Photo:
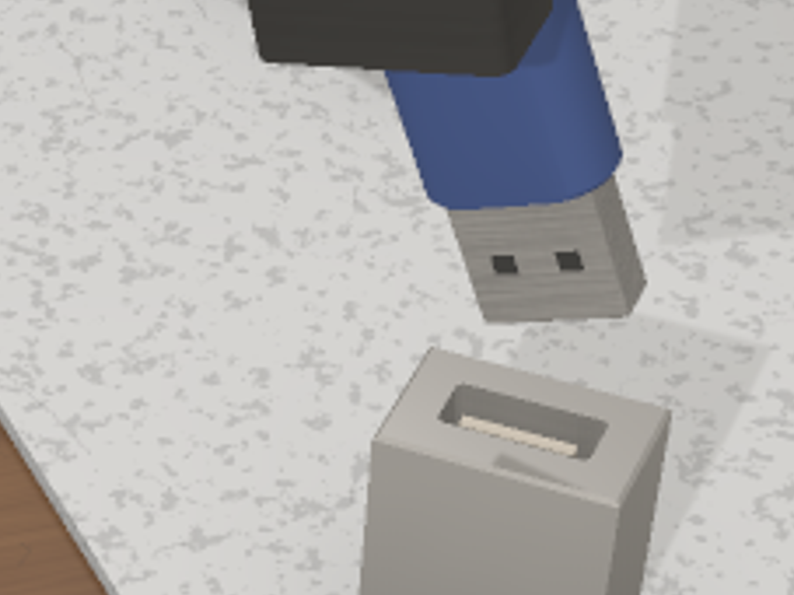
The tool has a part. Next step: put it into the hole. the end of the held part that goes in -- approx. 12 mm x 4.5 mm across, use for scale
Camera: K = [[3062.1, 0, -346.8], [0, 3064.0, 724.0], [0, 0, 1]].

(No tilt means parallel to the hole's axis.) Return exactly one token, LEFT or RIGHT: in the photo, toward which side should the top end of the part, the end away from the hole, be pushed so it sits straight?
RIGHT
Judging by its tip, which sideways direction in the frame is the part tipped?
Right
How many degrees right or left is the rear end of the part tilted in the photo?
20.8° left.
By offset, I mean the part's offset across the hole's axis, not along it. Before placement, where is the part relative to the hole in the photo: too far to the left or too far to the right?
It's too far to the right.
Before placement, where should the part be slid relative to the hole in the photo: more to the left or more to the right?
It should be slid more to the left.
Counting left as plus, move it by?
2.1 mm
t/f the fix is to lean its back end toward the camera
true
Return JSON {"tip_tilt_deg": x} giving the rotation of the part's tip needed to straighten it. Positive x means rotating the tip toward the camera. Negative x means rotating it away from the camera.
{"tip_tilt_deg": -3.5}
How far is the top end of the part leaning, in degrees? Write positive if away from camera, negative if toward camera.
+3.5°
